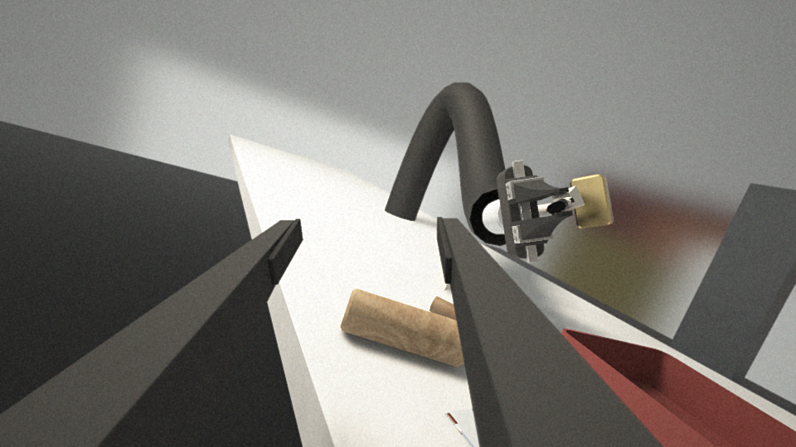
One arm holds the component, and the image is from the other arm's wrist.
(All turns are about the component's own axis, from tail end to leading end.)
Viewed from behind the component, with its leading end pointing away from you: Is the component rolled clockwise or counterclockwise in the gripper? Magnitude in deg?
13.6° clockwise
